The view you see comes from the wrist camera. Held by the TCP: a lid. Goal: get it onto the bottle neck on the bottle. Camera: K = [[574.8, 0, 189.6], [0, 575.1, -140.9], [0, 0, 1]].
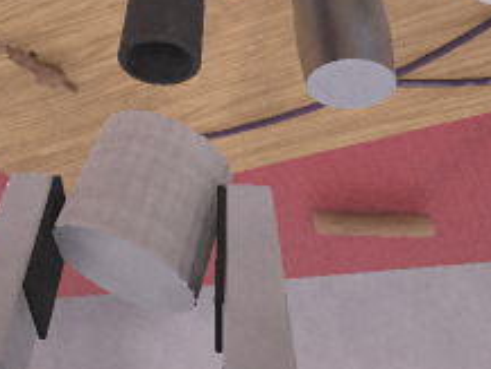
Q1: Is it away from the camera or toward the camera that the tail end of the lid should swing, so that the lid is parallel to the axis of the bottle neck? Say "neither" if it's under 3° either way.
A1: neither

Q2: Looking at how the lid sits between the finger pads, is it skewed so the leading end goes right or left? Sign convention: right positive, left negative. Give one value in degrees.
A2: 15

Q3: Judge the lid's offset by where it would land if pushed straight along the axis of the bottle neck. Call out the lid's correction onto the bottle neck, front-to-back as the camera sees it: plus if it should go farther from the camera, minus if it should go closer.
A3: -3 mm

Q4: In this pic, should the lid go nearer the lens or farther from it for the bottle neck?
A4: Nearer

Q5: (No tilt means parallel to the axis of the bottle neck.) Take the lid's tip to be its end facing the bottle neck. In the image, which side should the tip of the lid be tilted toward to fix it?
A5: Left

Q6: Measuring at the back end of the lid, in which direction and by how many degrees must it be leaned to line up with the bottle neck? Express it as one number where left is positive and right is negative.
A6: -16°
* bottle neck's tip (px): [159, 62]
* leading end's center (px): [166, 154]
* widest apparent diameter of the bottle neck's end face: 84 px
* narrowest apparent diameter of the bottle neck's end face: 49 px
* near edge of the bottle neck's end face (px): [161, 36]
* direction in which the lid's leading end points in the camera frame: [0.33, -0.55, 0.77]
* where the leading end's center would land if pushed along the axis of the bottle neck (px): [174, 73]
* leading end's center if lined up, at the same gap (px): [149, 143]
